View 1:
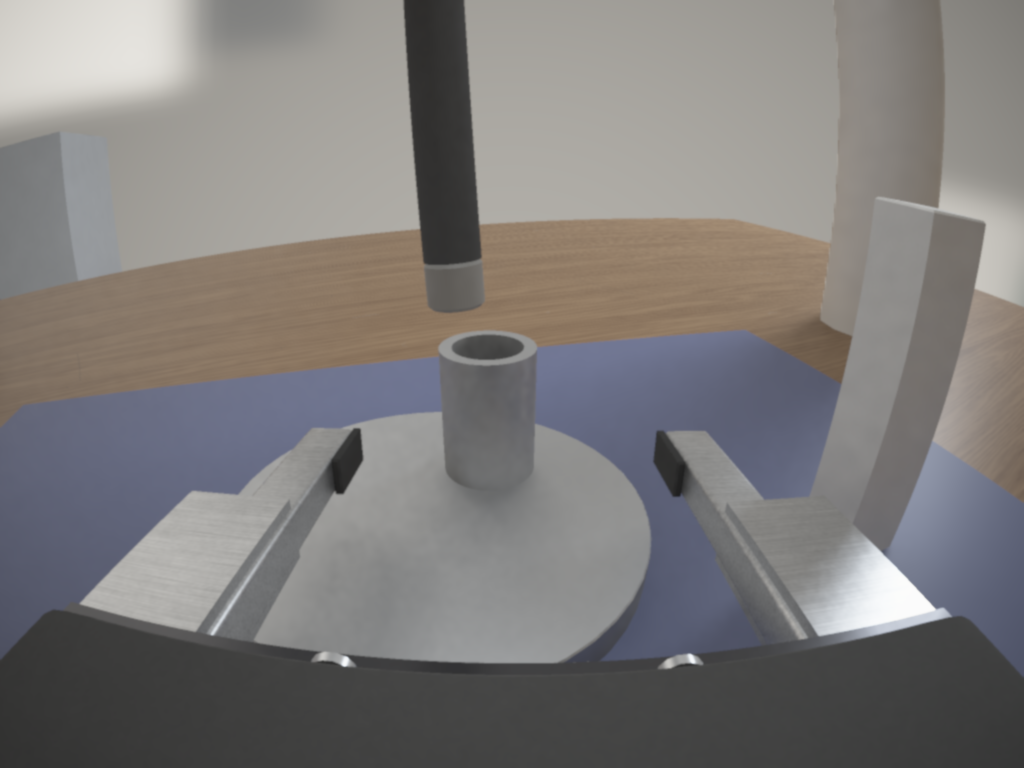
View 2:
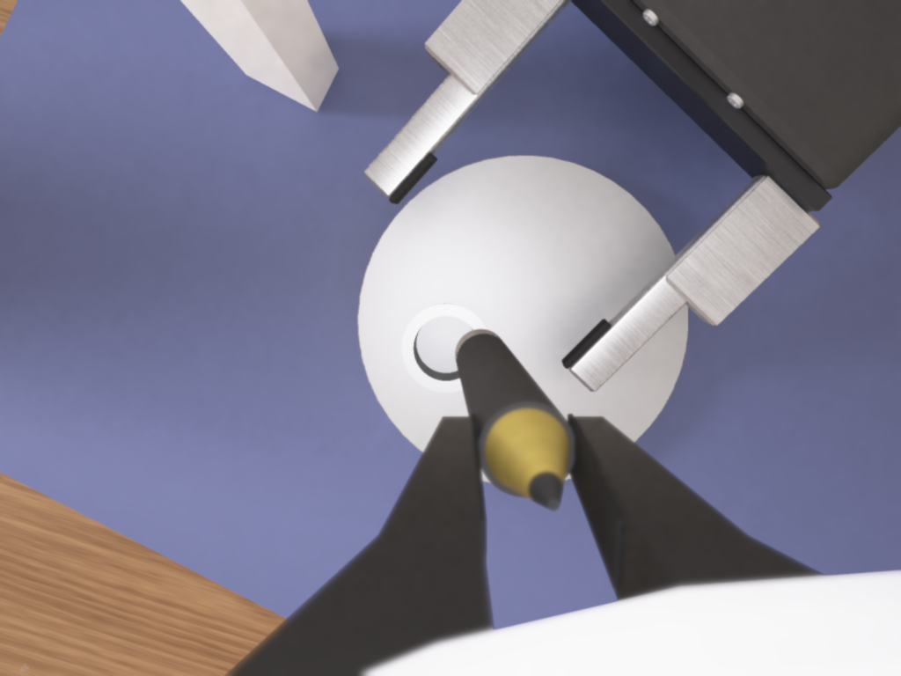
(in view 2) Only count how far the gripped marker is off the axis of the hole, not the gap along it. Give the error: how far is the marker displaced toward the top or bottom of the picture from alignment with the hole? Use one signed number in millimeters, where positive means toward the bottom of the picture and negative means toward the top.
+0.7 mm
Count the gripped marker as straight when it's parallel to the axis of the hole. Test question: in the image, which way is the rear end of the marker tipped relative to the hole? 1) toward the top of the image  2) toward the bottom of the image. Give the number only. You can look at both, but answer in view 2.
2
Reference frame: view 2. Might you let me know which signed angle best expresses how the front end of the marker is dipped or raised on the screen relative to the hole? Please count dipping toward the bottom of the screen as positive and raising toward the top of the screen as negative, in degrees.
-4°
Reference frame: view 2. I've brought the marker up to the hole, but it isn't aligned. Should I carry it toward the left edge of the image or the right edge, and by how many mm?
The left edge, 9.7 mm
